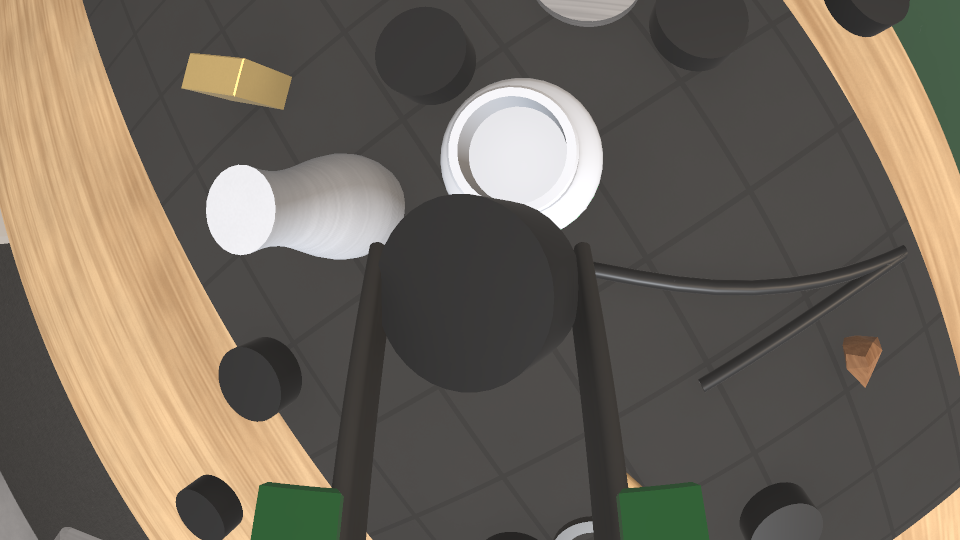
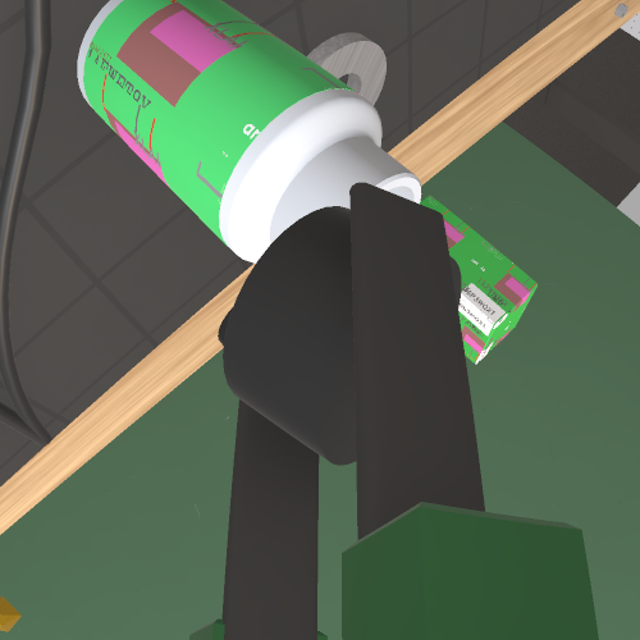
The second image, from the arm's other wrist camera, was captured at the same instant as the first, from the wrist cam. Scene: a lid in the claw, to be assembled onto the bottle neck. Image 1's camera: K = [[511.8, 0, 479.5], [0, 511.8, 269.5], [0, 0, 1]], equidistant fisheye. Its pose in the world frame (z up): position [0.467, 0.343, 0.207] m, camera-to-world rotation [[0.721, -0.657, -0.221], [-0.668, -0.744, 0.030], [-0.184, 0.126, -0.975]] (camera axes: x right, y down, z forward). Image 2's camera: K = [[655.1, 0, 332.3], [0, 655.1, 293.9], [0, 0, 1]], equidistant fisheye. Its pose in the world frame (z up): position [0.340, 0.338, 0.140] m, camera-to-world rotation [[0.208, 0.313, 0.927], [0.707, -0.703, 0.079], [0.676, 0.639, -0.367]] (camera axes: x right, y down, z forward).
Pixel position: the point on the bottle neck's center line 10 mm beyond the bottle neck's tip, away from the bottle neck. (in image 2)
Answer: (405, 266)
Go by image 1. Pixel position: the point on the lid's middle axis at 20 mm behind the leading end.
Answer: (457, 294)
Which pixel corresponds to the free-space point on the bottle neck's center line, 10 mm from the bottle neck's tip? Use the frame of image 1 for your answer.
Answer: (505, 145)
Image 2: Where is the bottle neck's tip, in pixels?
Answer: (371, 237)
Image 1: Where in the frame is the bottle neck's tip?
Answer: (511, 149)
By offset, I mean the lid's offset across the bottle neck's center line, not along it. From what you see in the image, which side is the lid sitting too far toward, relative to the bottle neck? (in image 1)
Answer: The left
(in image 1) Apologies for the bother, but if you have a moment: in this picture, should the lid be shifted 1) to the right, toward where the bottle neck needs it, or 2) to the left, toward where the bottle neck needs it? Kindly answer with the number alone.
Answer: 1
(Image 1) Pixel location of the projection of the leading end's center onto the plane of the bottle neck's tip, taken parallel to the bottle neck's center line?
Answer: (505, 279)
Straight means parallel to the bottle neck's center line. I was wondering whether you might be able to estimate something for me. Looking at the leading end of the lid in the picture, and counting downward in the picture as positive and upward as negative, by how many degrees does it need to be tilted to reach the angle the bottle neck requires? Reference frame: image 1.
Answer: -3°
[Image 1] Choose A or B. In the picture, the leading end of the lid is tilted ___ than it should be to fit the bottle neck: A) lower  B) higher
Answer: A
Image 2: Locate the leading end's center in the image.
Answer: (301, 308)
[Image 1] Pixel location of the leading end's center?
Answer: (499, 285)
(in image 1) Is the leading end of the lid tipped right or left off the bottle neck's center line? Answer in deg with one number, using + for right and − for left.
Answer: +14
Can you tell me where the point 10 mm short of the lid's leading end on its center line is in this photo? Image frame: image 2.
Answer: (347, 334)
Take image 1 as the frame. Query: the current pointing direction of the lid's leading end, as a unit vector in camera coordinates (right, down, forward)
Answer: [0.42, -0.06, 0.90]
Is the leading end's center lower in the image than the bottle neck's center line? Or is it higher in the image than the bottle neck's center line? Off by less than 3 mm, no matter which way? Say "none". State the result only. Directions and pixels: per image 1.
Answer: Lower
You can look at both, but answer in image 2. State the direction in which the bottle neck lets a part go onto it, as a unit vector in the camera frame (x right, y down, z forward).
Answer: [-0.68, -0.64, 0.37]
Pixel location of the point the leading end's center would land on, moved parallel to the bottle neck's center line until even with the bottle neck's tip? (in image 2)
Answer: (266, 273)
